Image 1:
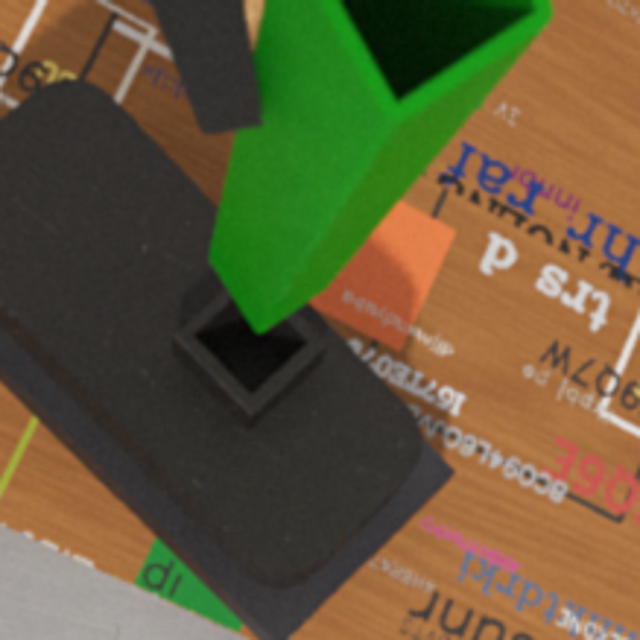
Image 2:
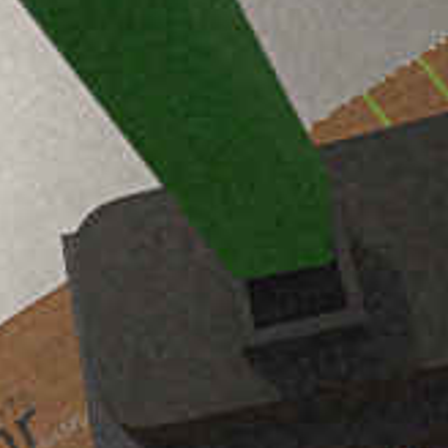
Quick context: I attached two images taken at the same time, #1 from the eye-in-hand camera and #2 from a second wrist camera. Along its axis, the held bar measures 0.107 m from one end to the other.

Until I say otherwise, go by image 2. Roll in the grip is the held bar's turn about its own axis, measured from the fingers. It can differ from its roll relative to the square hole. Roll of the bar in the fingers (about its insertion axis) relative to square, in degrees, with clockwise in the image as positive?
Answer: -22°

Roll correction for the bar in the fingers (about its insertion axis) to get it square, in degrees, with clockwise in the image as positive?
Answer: 22°

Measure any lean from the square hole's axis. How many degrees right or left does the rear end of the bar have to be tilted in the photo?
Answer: 11° right.

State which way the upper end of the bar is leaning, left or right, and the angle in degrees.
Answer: Left, 11 degrees

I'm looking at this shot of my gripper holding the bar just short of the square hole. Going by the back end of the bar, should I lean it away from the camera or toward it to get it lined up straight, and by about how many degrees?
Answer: Toward the camera, 9°

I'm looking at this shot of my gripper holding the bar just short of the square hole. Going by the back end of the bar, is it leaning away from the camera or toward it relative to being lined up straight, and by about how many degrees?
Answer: Away from the camera, 9°

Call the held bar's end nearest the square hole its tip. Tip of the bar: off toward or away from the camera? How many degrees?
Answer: Toward, 9°

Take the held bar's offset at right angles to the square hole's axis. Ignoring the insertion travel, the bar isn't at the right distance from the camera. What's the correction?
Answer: Move it farther from the camera.

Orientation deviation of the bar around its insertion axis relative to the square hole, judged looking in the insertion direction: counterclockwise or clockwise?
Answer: clockwise
